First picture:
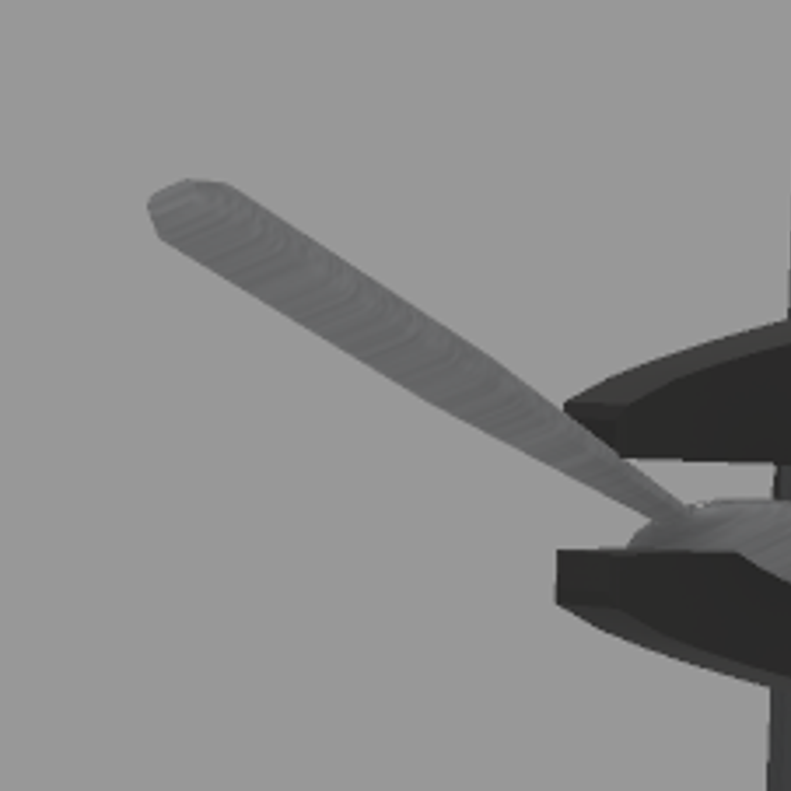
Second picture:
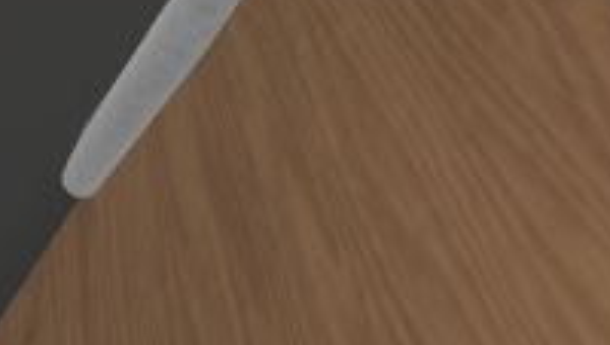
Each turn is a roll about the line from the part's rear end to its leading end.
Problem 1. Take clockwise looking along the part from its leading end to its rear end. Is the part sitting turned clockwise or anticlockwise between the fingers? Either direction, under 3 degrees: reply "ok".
Anticlockwise
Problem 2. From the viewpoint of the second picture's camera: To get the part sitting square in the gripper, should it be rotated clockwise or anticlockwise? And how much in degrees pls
Anticlockwise, 23 degrees
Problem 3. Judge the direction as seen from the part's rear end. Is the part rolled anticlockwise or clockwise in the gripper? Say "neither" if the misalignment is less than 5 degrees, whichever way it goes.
Clockwise
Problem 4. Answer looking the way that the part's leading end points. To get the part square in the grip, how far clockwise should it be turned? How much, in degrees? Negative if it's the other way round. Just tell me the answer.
-23
